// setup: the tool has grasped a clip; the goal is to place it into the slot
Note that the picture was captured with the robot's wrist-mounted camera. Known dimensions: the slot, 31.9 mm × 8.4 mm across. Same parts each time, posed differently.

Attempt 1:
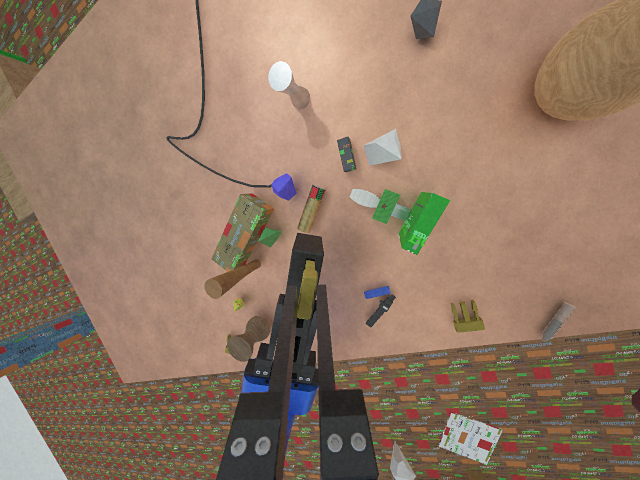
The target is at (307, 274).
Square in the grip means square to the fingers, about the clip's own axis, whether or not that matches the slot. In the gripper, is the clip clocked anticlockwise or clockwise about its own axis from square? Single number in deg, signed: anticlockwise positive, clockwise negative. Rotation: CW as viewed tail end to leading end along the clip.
-10.6
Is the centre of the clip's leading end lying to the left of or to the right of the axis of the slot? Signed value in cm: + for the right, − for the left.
0.0
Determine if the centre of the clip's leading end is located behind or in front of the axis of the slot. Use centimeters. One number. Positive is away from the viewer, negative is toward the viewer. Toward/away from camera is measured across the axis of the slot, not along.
0.0
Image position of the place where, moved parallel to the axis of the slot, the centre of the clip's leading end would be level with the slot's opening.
(308, 274)
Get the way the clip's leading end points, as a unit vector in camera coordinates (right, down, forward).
[-0.03, -0.26, 0.96]

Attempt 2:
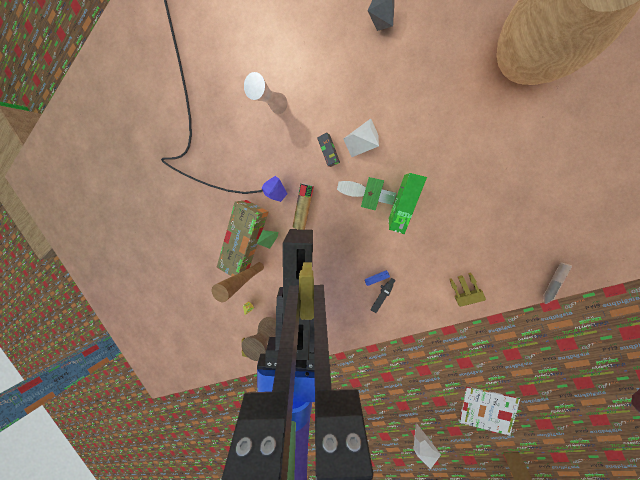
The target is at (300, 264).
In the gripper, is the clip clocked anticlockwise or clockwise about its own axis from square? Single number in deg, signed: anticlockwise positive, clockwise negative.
0.0
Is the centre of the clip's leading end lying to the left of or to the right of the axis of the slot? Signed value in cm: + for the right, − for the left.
0.8
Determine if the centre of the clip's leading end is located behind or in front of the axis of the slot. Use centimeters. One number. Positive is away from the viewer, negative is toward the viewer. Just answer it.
0.5
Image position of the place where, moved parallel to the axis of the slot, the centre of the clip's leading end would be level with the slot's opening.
(308, 270)
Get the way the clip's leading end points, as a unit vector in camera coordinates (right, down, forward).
[-0.03, -0.21, 0.98]

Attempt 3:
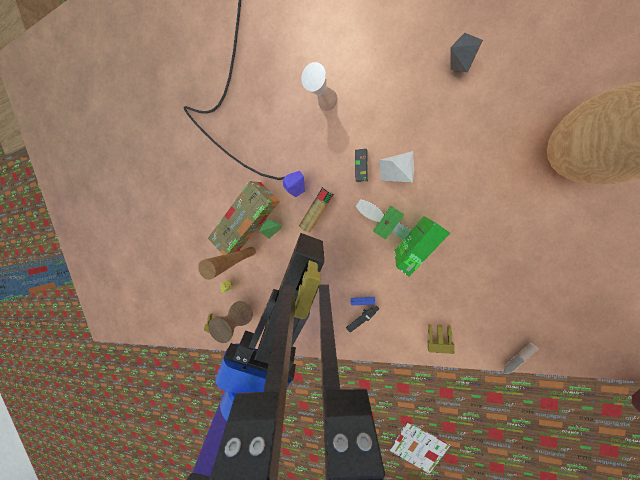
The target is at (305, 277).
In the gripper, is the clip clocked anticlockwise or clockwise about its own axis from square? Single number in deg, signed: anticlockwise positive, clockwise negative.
-21.0
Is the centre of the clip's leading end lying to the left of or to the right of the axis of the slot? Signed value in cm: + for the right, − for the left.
0.2
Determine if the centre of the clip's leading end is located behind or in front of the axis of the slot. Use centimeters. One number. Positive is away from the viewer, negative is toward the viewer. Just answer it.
-0.6
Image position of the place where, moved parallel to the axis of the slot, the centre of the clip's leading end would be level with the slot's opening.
(308, 271)
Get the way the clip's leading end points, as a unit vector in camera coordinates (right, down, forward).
[-0.03, -0.25, 0.97]

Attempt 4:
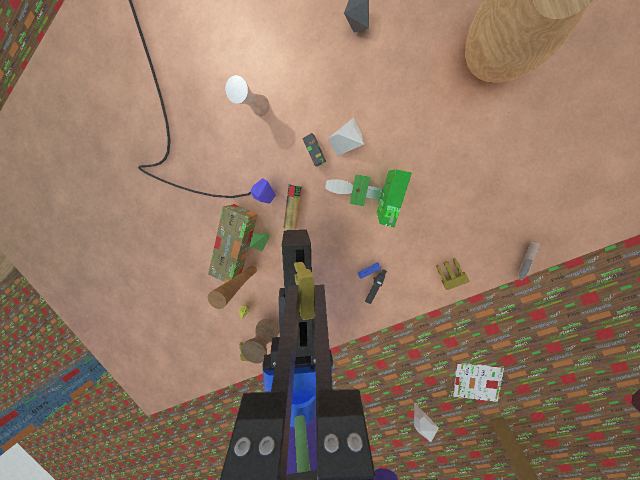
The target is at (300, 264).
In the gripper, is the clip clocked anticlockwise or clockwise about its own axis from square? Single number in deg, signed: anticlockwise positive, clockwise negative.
0.3
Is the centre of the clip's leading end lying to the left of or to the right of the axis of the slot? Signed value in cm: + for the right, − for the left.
-0.3
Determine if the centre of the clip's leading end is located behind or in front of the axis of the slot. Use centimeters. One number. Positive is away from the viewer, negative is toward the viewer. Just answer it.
0.3
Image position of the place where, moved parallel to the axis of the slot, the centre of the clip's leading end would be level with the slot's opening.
(298, 267)
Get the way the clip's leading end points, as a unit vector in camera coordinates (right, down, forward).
[-0.25, -0.22, 0.94]

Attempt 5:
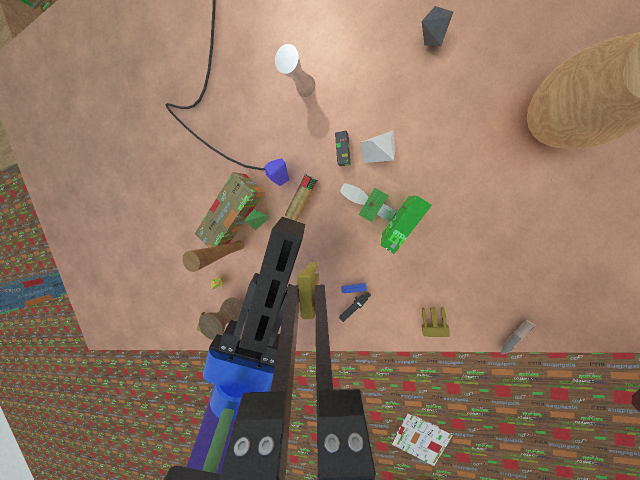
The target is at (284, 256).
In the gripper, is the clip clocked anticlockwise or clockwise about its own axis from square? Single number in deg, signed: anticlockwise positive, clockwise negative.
3.9
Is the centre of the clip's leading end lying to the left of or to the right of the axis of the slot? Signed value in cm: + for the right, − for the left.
3.1
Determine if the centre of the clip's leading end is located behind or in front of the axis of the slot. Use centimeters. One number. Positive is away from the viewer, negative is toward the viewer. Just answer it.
1.1
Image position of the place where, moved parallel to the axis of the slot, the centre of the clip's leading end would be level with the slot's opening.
(314, 272)
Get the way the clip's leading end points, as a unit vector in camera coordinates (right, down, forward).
[0.14, -0.23, 0.96]
